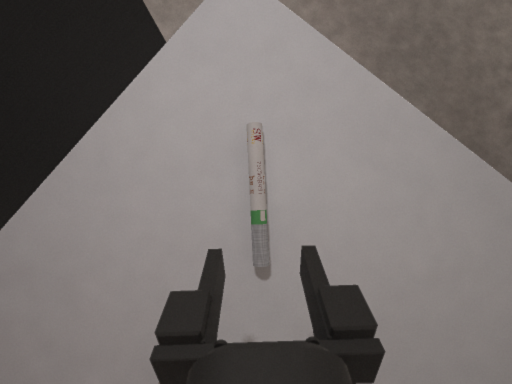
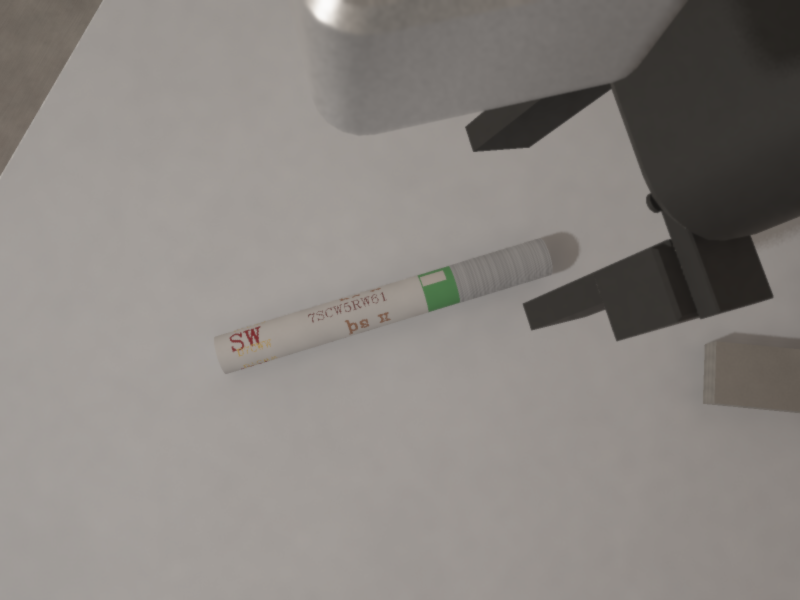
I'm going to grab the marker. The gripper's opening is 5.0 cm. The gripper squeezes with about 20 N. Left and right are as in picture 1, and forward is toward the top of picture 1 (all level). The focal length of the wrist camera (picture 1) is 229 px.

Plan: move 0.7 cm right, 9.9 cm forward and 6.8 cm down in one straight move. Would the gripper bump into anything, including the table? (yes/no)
no

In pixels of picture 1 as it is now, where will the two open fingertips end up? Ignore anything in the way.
(242, 142) and (293, 140)
